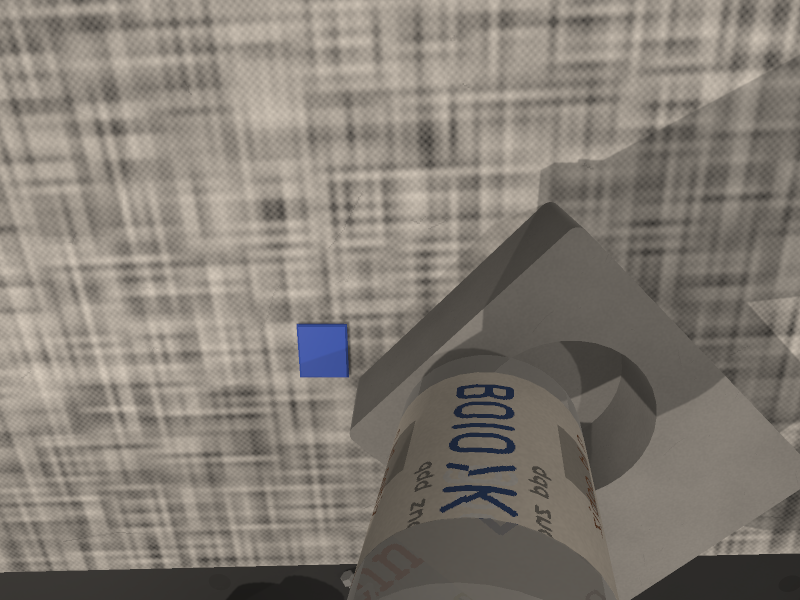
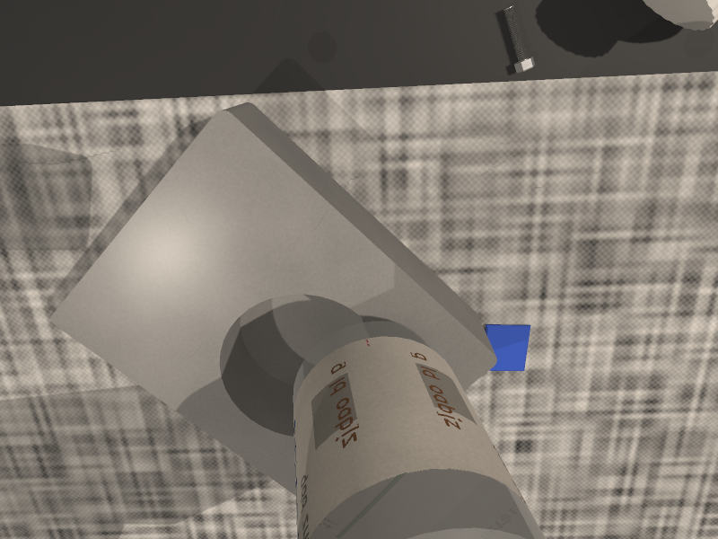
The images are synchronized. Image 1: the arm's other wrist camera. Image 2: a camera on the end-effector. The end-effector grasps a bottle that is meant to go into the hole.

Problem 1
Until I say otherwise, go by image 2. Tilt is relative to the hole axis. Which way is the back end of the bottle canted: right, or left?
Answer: It's canted right.
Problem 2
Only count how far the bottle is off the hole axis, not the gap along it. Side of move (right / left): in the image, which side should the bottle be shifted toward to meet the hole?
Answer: Left
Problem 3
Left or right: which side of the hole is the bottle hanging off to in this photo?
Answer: right
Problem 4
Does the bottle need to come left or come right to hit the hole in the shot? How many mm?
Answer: Left, 21 mm
